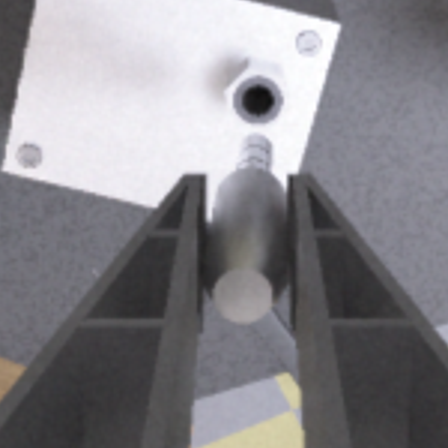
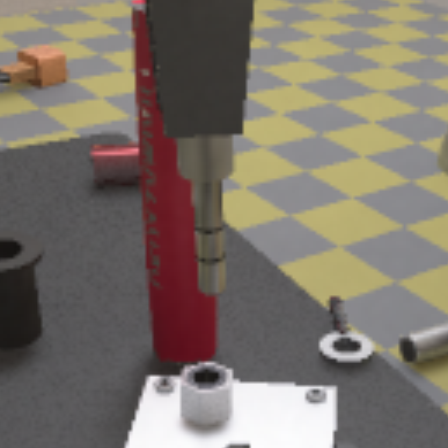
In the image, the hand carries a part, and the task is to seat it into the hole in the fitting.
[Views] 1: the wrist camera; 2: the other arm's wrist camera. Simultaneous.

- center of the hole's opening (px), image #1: [258, 100]
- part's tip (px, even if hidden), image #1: [256, 147]
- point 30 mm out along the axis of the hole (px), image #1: [259, 148]
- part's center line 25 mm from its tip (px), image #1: [252, 192]
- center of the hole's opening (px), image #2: [206, 377]
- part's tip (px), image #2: [212, 290]
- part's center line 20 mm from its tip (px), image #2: [208, 212]
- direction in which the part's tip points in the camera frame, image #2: [0.00, 0.78, 0.63]
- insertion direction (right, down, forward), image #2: [-0.03, 0.80, 0.60]
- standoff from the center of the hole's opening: 24.7 mm
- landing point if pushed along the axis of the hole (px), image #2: [214, 377]
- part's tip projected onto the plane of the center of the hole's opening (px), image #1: [255, 108]

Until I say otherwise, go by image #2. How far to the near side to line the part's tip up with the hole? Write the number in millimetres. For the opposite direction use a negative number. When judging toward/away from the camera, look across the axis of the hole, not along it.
-0.3

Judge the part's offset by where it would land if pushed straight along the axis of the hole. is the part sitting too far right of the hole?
yes

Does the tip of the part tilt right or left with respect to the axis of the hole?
right

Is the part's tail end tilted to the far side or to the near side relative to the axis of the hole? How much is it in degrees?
near side, 2°

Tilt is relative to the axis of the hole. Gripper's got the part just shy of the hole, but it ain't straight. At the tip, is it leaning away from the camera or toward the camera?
Away

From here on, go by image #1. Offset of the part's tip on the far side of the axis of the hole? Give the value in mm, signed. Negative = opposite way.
1.7

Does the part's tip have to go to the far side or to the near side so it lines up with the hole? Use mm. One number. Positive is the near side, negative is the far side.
1.7
